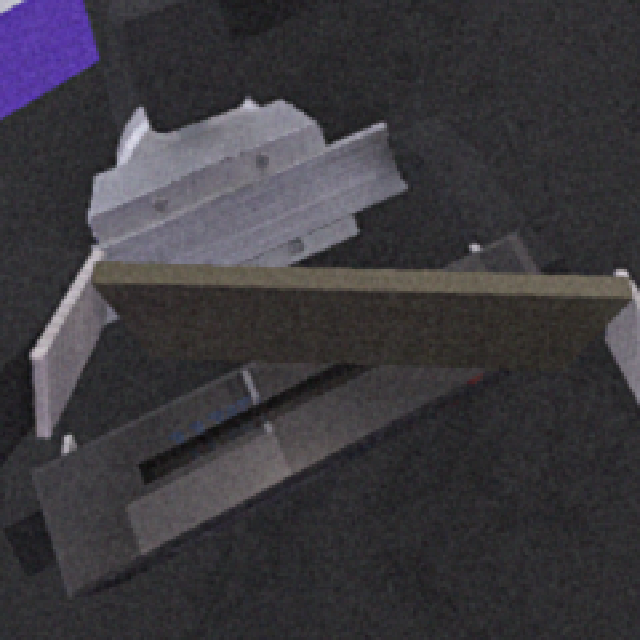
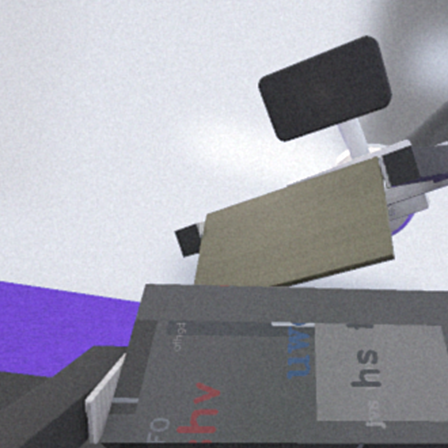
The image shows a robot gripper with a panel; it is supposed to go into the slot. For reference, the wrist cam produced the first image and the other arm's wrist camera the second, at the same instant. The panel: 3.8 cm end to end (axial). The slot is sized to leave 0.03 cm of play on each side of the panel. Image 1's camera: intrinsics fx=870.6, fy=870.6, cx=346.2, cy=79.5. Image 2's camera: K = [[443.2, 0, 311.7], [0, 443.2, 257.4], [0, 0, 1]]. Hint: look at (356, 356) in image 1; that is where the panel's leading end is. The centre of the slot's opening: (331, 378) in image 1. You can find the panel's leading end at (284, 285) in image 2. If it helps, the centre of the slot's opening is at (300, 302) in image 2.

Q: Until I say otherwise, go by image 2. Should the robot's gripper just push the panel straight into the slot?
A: No. Tilt the panel's rear end 4 degrees to the far side, pivoting on its leading end. Turn it 28 degrees counterclockwise, as seen from its rear end. Shift the panel 4 mm right and 1 mm to the far side. Then push it straight in.
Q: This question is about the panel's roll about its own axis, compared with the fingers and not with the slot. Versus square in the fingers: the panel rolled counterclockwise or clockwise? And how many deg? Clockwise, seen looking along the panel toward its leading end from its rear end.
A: 0 degrees
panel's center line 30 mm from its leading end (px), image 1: (360, 298)
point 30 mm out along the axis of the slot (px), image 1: (337, 341)
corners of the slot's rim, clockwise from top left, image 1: (137, 464), (497, 282), (507, 299), (144, 485)
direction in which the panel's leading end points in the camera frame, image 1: [0.00, 0.51, 0.86]
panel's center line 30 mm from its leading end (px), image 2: (287, 206)
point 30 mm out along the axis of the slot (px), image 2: (300, 223)
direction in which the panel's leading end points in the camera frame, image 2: [0.01, 0.80, -0.60]
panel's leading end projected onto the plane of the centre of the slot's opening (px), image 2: (284, 301)
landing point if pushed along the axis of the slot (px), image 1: (355, 362)
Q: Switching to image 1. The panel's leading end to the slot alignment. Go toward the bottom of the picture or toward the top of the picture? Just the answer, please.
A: down
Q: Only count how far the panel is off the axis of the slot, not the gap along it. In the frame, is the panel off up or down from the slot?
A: up
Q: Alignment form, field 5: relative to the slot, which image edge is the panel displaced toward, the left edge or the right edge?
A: Right edge
